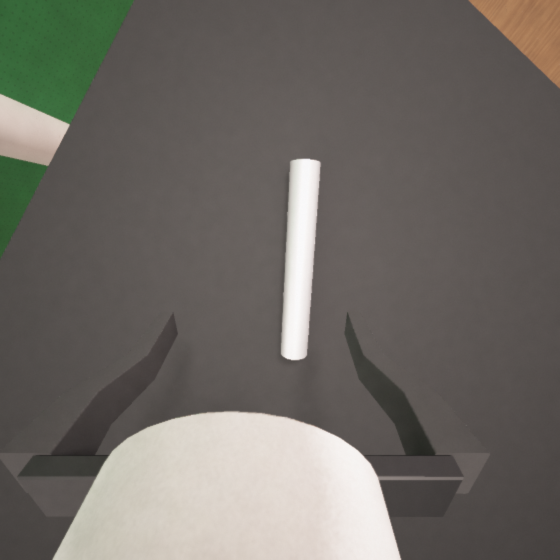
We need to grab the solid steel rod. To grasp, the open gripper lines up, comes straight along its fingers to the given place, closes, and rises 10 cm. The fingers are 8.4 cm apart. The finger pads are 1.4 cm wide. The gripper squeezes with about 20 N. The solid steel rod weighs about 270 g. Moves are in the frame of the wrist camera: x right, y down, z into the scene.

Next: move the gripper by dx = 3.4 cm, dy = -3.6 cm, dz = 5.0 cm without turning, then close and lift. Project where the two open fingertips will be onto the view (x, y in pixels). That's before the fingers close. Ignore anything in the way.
(254, 259) and (379, 258)

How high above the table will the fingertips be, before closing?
0.7 cm

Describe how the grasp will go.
It's held firmly, and lifts cleanly.

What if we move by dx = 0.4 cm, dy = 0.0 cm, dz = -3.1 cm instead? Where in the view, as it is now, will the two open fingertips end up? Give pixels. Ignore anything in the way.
(156, 335) and (373, 335)

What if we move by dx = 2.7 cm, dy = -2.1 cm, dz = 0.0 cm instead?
(231, 281) and (401, 280)

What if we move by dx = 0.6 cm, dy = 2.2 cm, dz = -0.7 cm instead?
(182, 372) and (361, 372)

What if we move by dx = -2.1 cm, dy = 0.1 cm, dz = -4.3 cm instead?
(67, 344) and (313, 344)

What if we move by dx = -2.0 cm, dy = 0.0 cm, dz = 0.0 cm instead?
(135, 323) and (305, 323)

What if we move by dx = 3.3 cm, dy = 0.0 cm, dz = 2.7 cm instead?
(248, 316) and (391, 316)

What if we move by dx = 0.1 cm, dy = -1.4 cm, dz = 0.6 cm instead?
(182, 294) and (344, 294)
